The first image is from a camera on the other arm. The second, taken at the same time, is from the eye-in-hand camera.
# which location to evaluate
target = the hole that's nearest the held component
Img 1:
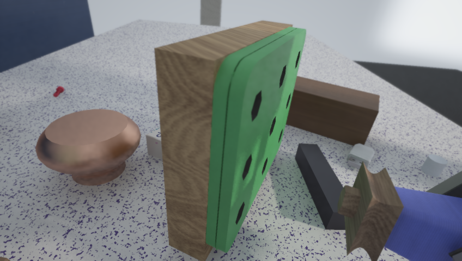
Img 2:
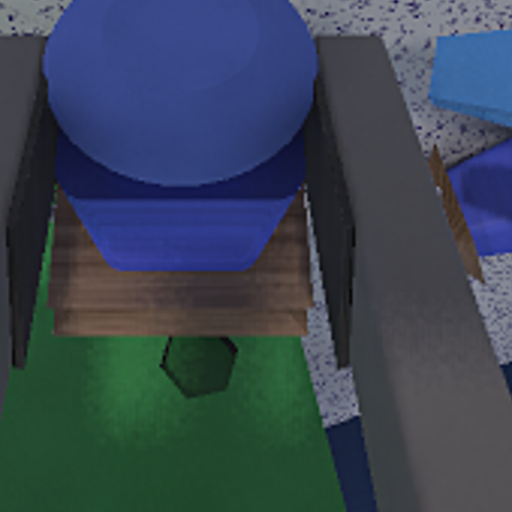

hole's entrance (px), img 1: (247, 167)
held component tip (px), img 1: (341, 198)
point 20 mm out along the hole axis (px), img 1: (287, 181)
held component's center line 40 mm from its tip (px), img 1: (448, 235)
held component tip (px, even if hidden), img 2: (180, 248)
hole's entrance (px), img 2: (199, 357)
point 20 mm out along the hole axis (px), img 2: (200, 316)
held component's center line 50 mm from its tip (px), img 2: (180, 72)
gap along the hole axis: 43.9 mm
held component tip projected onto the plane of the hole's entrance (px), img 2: (180, 348)
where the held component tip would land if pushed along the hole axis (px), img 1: (248, 167)

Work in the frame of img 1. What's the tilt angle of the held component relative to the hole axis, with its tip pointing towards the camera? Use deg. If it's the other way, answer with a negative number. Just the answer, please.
0

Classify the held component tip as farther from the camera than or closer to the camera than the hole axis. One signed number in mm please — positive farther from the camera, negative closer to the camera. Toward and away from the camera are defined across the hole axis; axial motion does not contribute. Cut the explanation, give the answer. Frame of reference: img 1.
3.5

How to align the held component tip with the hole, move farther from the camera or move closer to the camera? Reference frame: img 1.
closer

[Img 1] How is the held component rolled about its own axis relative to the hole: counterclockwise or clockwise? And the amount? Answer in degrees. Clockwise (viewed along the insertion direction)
clockwise, 12°
